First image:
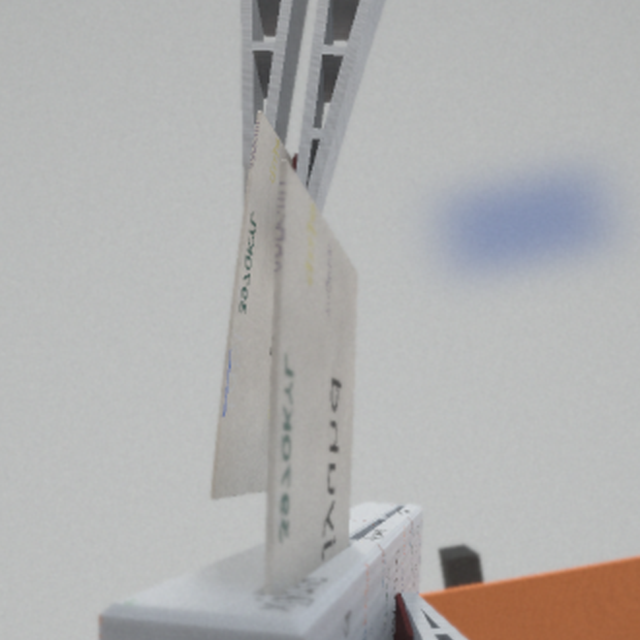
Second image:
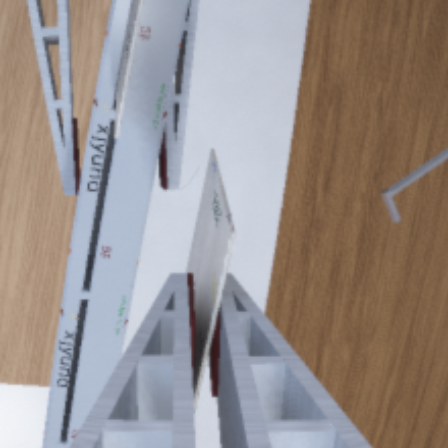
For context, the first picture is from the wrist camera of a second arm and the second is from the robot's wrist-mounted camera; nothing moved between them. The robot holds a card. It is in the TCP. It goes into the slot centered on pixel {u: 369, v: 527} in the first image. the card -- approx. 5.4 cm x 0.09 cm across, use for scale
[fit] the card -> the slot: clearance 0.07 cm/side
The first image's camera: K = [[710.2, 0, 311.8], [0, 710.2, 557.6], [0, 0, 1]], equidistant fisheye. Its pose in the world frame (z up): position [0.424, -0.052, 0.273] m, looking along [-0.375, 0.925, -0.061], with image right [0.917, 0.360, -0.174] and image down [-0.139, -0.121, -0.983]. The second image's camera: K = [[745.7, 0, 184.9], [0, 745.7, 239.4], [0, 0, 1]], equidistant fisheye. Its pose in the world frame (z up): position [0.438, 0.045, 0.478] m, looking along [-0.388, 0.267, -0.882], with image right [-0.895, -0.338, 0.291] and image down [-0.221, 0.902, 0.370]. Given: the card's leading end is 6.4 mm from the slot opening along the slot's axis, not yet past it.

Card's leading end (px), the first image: [250, 493]
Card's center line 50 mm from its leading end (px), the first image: [273, 290]
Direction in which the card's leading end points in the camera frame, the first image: [-0.11, 0.98, 0.16]
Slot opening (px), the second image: [99, 207]
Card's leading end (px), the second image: [194, 234]
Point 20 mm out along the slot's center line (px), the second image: [97, 227]
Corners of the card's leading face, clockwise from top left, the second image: [210, 152], [213, 153], [180, 312], [177, 311]
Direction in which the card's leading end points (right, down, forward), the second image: [-0.01, -0.30, 0.95]
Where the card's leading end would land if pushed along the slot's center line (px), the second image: [192, 228]
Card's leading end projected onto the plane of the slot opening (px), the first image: [249, 519]
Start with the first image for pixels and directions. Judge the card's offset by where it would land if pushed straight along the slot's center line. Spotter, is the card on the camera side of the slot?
No
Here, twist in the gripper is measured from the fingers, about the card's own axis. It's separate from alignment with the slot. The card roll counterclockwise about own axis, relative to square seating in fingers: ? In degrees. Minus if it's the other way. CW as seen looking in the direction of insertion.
-10
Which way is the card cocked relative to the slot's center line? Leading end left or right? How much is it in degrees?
Left, 4 degrees
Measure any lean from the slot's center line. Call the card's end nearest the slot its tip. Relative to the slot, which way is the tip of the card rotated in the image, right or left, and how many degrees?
Left, 4 degrees
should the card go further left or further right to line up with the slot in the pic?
further right
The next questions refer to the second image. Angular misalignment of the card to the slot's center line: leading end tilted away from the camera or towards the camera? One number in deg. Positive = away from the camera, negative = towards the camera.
1
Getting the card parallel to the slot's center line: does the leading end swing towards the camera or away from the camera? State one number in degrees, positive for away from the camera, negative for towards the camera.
-1
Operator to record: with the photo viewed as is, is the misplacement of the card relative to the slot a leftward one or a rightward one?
Rightward
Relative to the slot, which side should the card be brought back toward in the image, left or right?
Left
